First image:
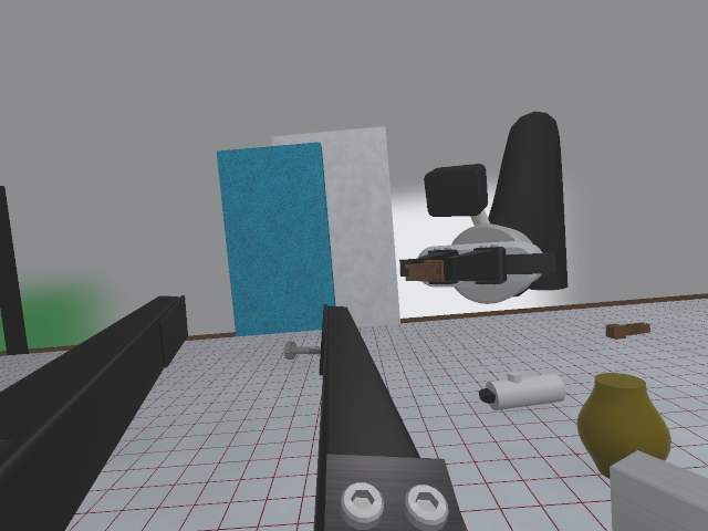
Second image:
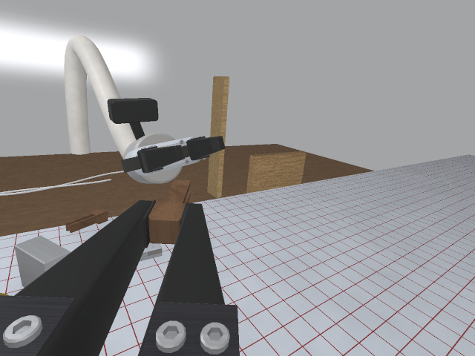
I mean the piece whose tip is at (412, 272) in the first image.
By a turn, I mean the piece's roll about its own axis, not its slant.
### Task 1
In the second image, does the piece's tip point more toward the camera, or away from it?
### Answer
Away

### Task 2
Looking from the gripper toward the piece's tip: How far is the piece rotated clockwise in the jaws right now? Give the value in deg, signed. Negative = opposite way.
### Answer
-1
